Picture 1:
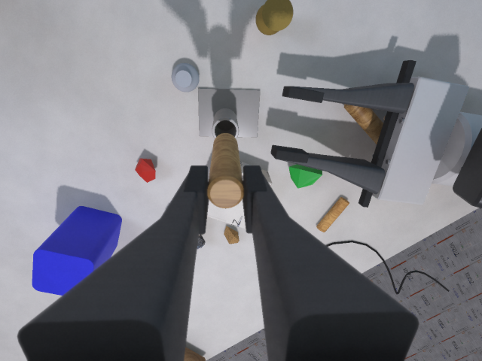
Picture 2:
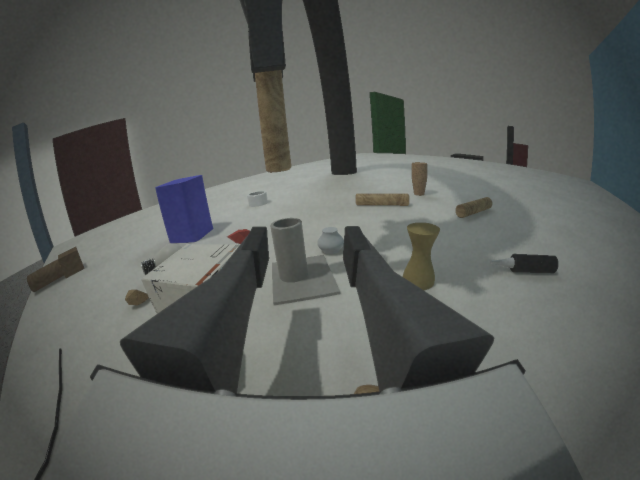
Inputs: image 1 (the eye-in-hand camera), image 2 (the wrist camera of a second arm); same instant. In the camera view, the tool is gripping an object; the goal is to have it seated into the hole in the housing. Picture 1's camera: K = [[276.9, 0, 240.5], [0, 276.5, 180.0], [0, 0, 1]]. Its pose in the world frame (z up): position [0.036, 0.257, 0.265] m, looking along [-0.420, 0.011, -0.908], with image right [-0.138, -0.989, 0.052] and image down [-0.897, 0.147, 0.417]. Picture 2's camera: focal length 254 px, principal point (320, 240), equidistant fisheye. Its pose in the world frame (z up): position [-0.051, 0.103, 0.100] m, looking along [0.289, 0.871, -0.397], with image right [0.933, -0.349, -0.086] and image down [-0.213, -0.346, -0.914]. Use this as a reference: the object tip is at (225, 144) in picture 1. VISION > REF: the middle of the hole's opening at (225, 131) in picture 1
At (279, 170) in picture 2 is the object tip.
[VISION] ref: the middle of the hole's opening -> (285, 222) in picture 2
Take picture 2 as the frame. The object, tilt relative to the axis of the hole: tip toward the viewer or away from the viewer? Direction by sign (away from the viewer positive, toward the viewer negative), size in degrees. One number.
0
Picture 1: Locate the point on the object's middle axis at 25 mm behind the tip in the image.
(225, 156)
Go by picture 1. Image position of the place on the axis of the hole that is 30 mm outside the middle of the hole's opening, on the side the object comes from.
(225, 141)
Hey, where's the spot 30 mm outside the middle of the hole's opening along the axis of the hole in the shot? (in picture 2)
(280, 179)
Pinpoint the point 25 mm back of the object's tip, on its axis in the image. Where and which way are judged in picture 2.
(274, 132)
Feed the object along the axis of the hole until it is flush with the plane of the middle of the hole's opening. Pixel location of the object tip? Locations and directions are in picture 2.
(285, 222)
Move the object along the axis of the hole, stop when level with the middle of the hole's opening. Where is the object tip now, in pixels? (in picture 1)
(225, 131)
